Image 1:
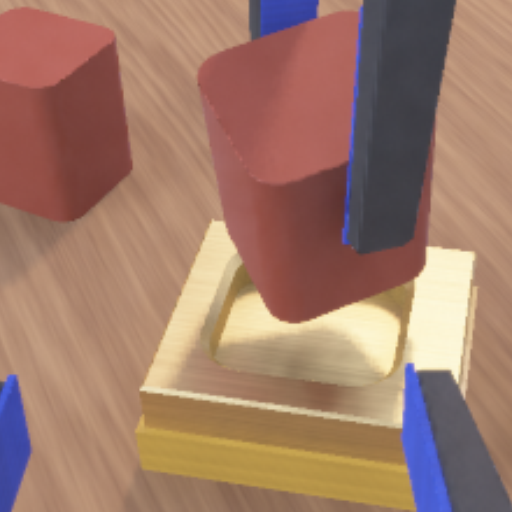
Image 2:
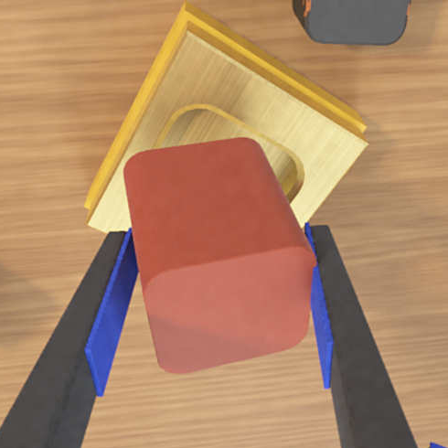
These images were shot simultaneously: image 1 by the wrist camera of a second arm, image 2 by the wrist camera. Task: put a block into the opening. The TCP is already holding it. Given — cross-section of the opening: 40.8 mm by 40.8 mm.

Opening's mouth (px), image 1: (310, 309)
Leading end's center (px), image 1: (324, 241)
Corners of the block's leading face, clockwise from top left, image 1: (216, 212), (364, 157), (437, 271), (279, 333)
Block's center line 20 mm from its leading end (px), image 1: (319, 176)
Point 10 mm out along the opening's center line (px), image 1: (311, 274)
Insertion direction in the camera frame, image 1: [-0.01, 0.66, 0.75]
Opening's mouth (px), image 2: (216, 190)
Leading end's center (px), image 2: (198, 200)
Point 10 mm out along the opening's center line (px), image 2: (217, 207)
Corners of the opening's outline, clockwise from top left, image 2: (188, 99), (309, 168), (238, 263), (124, 212)
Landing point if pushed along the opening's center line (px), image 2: (198, 176)
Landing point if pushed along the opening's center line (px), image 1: (322, 290)
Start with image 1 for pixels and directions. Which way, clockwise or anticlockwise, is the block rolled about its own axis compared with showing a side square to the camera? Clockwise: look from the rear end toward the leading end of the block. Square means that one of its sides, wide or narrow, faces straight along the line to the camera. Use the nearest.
Anticlockwise
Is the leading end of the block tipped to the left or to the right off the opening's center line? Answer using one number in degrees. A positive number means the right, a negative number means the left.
4
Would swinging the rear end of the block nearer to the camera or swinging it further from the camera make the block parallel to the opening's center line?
Further
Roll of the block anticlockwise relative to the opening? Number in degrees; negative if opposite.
34
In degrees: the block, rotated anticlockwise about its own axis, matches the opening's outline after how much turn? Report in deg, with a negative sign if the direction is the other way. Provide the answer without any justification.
-34
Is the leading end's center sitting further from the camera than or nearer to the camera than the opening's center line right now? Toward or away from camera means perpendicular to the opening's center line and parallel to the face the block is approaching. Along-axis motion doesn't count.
Further
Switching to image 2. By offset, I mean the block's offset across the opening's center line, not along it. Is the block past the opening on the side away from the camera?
No
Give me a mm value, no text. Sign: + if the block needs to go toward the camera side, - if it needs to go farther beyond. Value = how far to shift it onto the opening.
-4.8
